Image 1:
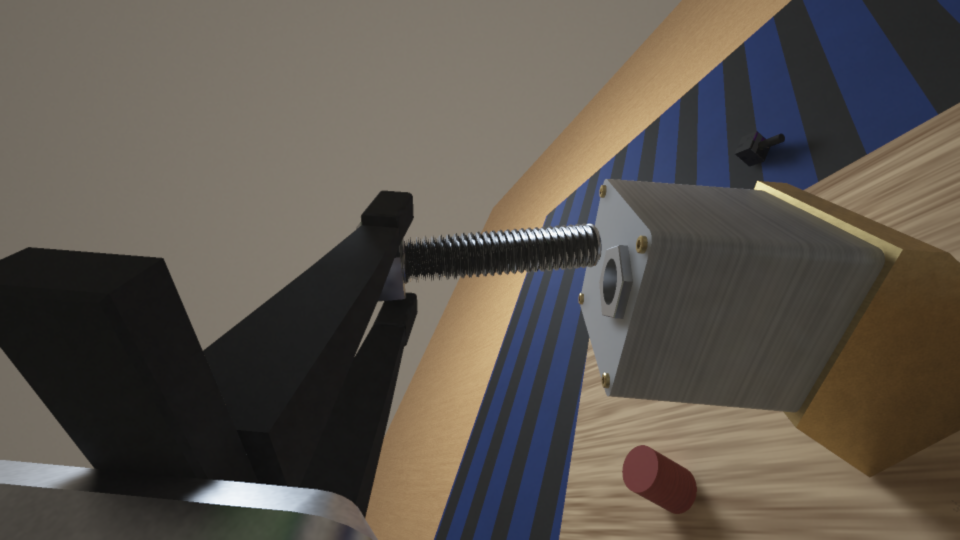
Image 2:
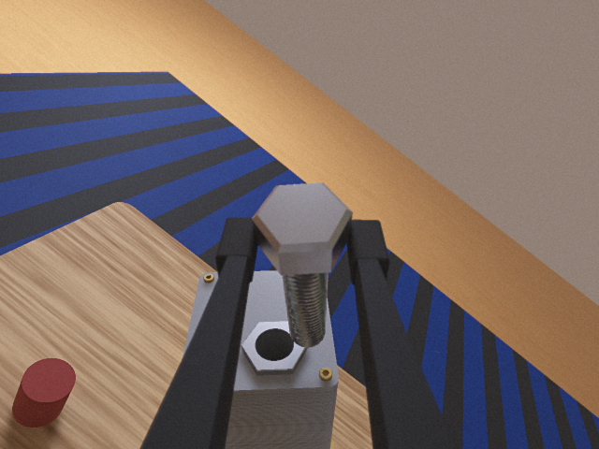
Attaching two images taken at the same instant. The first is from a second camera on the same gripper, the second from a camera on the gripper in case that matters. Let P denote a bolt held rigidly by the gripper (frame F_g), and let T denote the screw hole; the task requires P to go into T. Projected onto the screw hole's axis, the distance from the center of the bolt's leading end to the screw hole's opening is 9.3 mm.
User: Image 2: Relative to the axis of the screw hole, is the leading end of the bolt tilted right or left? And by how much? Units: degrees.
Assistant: right, 3 degrees
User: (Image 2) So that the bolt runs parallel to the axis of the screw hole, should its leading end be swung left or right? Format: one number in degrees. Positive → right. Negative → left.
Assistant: -3
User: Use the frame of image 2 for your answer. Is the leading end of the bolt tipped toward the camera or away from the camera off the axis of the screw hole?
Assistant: away
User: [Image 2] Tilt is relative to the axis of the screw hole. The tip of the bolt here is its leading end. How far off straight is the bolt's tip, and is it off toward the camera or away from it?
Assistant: 15°, away from the camera
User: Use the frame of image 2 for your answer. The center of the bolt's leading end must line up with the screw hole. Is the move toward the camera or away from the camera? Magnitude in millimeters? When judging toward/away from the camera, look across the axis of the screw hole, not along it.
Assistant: away, 0.3 mm
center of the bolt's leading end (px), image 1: [592, 245]
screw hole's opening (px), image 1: [609, 281]
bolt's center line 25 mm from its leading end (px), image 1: [525, 250]
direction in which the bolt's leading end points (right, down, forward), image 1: [0.98, -0.09, 0.17]
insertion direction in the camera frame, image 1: [1.00, 0.08, -0.02]
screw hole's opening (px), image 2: [274, 344]
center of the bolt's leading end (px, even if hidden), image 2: [307, 331]
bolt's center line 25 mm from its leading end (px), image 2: [306, 304]
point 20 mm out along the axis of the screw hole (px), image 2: [273, 314]
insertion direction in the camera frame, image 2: [0.00, 0.80, 0.60]
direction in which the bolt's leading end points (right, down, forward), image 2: [0.05, 0.63, 0.78]
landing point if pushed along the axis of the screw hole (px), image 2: [307, 344]
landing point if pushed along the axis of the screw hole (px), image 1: [618, 247]
